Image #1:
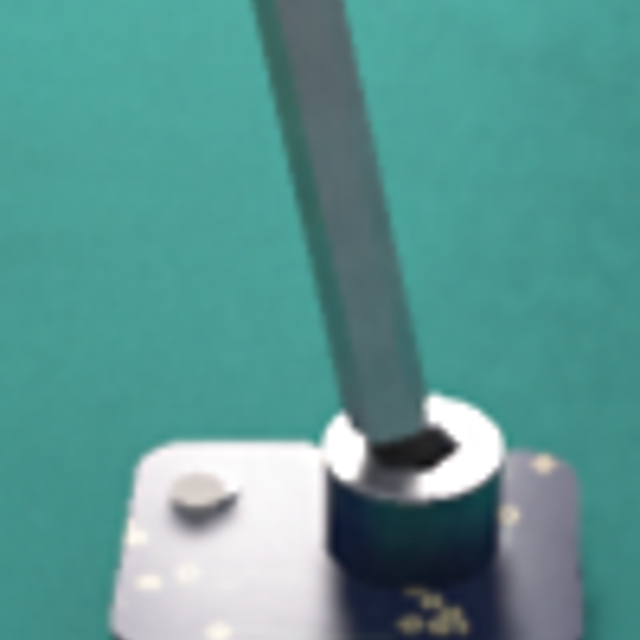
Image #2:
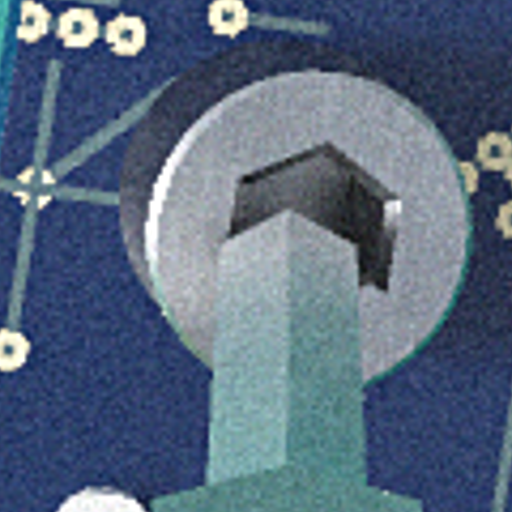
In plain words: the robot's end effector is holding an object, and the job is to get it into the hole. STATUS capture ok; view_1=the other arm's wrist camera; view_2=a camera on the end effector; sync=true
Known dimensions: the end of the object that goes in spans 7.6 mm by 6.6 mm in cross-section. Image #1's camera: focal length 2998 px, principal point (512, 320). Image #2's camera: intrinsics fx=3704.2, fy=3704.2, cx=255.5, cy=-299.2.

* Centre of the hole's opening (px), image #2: (312, 237)
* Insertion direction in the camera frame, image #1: [-0.03, 0.85, 0.53]
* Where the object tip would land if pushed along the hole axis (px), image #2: (284, 274)
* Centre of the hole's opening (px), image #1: (412, 445)
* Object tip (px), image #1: (391, 429)

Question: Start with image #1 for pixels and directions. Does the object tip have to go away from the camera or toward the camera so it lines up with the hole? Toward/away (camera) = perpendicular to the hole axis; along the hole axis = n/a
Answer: Toward
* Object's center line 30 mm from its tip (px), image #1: (322, 114)

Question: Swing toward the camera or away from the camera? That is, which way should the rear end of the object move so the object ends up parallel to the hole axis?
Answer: Toward
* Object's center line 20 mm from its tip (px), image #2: (286, 464)
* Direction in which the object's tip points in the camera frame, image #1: [0.18, 0.91, 0.38]

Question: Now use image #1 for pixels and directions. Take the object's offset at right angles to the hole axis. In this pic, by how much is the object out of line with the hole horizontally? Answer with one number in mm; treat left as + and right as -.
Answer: +2.0 mm

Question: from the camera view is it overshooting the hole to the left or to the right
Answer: to the left
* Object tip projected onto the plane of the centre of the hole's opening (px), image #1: (391, 438)

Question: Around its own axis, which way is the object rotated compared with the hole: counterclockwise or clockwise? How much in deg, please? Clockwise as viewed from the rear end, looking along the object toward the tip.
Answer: Counterclockwise, 10°

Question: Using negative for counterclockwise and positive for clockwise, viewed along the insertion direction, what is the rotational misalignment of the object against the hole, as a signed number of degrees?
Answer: -10°
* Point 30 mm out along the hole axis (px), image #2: (454, 391)
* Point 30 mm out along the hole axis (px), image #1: (417, 148)
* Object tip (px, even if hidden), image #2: (287, 278)

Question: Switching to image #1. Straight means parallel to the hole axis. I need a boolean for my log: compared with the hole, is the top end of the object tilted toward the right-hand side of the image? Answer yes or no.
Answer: no

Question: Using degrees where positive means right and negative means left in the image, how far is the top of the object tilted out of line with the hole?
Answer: -12°
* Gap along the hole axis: 1.0 mm

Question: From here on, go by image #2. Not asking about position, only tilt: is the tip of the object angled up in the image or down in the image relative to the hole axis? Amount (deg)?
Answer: Up, 10°

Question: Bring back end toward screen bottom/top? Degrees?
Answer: Toward screen top, 10°

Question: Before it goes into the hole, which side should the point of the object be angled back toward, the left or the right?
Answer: It should be angled back toward the left.
